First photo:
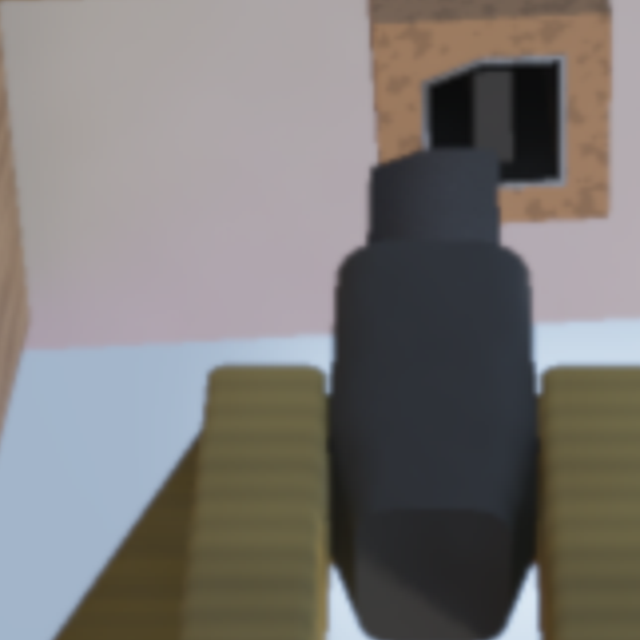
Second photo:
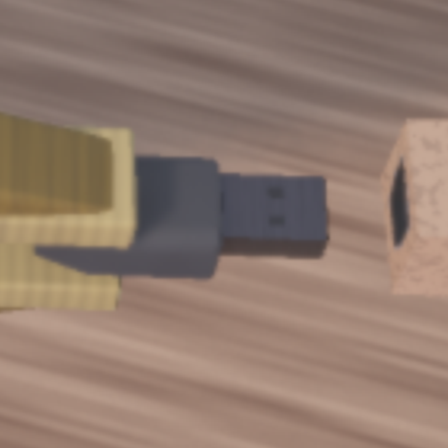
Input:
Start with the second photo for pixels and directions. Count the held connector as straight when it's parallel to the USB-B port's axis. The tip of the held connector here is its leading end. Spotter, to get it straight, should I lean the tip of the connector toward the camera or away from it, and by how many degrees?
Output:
Away from the camera, 3°
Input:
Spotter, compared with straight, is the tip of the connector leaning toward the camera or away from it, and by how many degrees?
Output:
Toward the camera, 3°
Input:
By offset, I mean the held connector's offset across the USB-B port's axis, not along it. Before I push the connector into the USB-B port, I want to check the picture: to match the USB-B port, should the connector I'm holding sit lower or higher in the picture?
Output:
higher
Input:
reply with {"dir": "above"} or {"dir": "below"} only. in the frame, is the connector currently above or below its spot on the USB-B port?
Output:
{"dir": "below"}
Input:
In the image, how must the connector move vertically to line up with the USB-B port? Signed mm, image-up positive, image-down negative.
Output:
+2.1 mm
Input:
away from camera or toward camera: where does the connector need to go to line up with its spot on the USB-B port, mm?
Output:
toward camera, 3.5 mm
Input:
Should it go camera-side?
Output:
Yes.
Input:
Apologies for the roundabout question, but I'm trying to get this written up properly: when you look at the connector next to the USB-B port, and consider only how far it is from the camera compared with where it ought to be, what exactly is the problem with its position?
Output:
It's too far from the camera
